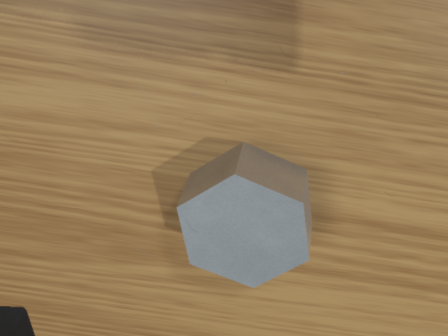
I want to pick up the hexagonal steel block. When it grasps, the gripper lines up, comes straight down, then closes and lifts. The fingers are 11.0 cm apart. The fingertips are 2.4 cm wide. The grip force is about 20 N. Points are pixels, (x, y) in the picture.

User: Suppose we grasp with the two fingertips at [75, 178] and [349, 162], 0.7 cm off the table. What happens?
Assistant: It's held firmly, and lifts cleanly.
